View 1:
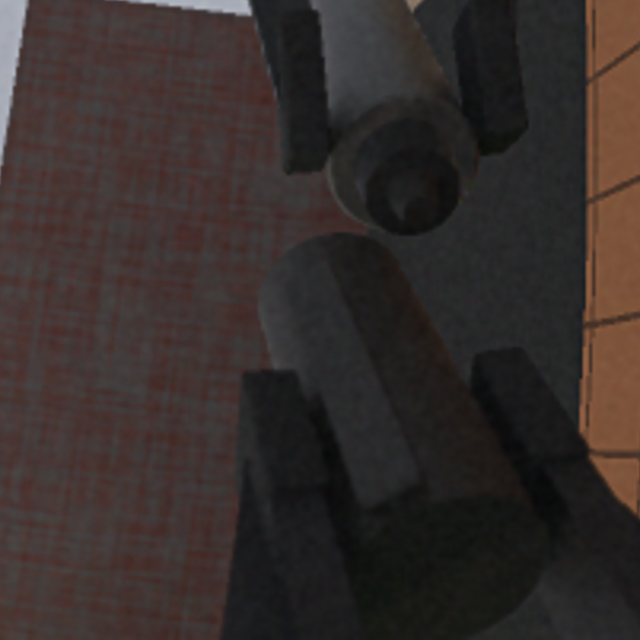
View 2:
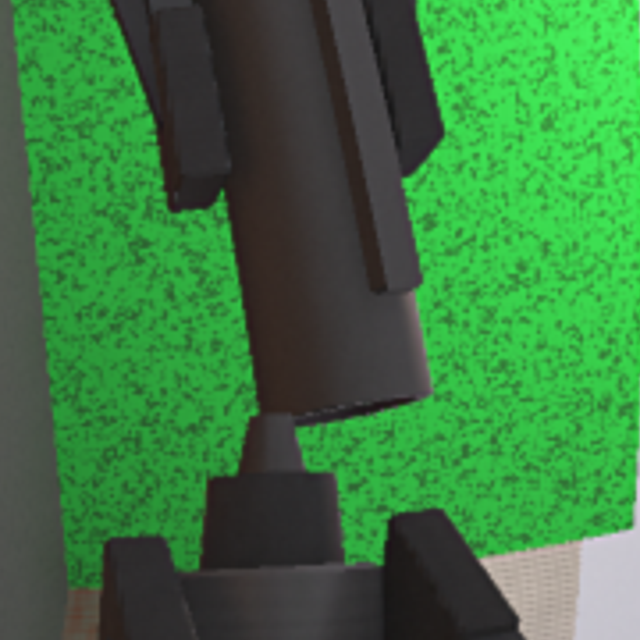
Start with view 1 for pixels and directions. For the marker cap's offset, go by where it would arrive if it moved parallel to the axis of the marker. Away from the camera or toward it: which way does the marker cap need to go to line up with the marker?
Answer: toward

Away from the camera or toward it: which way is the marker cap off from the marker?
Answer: away

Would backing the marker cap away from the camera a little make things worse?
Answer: Yes

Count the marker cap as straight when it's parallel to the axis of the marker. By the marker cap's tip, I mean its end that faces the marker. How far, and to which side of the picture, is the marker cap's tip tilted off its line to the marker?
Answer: 7° to the left

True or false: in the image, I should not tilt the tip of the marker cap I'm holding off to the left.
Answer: True

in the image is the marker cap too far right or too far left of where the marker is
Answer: too far left
